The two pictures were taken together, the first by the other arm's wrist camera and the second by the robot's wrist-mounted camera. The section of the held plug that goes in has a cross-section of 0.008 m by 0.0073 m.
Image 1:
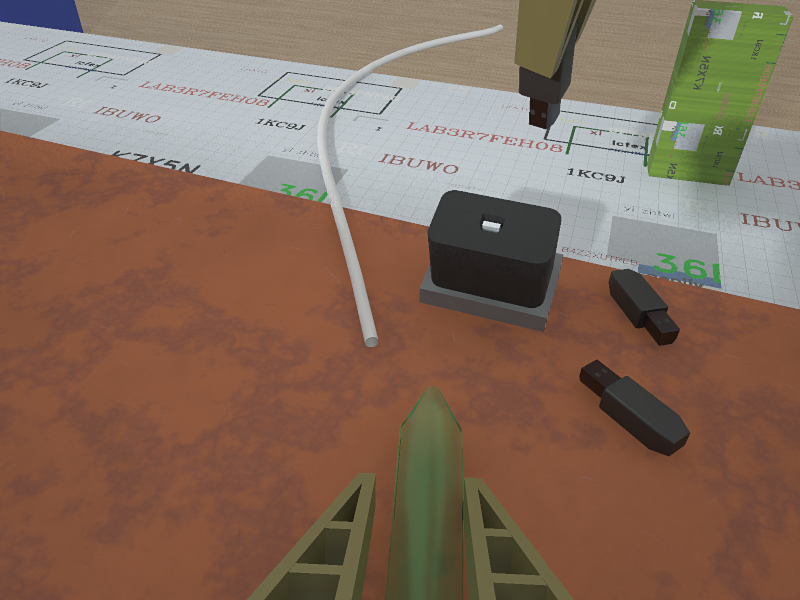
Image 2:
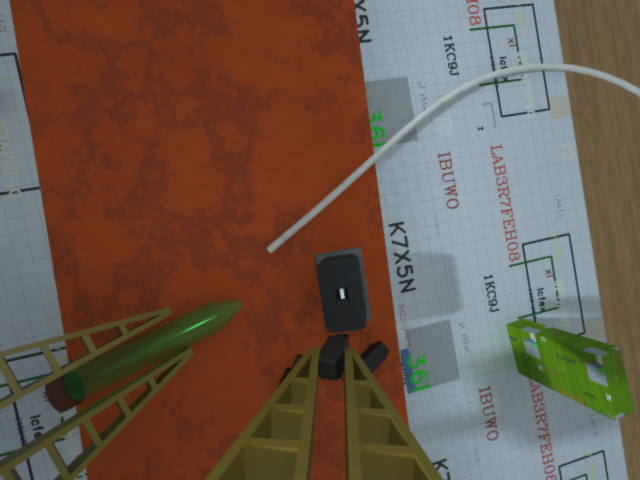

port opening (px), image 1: (491, 223)
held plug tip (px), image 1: (542, 119)
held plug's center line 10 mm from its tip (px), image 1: (544, 94)
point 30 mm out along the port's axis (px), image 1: (493, 165)
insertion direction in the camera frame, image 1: [0.09, 0.55, 0.83]
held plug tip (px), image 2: (341, 340)
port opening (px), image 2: (342, 293)
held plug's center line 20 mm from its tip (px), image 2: (335, 353)
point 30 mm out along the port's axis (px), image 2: (339, 304)
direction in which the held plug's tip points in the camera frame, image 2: [0.20, -0.06, 0.98]
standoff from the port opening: 52.3 mm
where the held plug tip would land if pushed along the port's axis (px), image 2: (345, 315)
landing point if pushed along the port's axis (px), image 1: (529, 230)
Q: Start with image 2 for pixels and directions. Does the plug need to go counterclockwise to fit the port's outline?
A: Yes
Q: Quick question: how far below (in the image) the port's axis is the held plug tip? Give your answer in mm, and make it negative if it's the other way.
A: 14.0
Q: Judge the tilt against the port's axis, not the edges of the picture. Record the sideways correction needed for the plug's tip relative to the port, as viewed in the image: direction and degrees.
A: Left, 5°
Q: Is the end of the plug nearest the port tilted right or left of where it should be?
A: right
